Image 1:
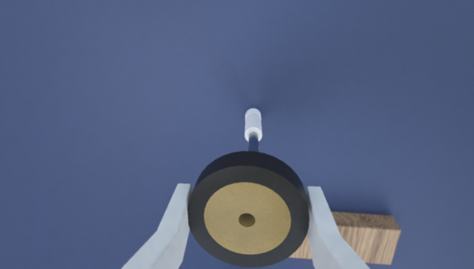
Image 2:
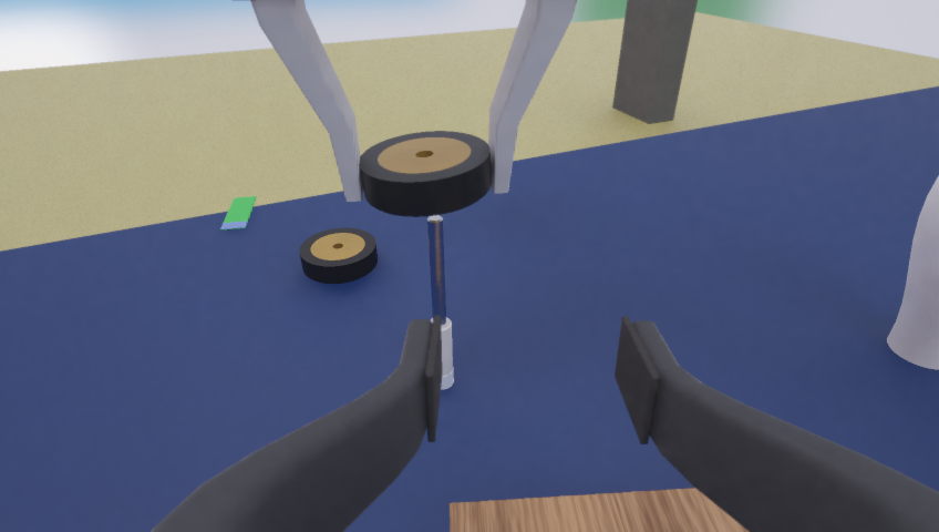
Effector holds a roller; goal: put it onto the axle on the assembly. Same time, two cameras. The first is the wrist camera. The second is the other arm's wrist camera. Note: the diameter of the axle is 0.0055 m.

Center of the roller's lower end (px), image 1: (249, 200)
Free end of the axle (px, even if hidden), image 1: (253, 180)
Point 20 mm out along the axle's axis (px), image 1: (254, 208)
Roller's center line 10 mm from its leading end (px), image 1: (247, 216)
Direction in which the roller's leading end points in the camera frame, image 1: [0.11, -0.38, 0.92]
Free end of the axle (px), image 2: (435, 217)
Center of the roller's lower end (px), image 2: (428, 187)
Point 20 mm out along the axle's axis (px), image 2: (432, 165)
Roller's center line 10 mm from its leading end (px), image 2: (425, 160)
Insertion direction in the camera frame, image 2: [0.01, 0.84, 0.54]
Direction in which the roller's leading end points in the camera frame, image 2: [0.07, 0.83, 0.55]
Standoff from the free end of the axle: 13 mm
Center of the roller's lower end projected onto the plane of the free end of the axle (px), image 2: (430, 220)
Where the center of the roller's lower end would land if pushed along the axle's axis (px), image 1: (249, 183)
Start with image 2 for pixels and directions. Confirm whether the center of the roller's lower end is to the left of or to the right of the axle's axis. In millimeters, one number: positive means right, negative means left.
-2
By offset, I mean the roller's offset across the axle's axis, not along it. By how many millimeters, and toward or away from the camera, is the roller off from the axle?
2 mm toward the camera.
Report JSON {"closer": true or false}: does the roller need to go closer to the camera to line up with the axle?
{"closer": false}
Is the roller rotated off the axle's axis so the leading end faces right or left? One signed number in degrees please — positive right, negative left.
4
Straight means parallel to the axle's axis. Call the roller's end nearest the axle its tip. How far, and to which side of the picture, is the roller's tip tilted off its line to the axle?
4° to the right
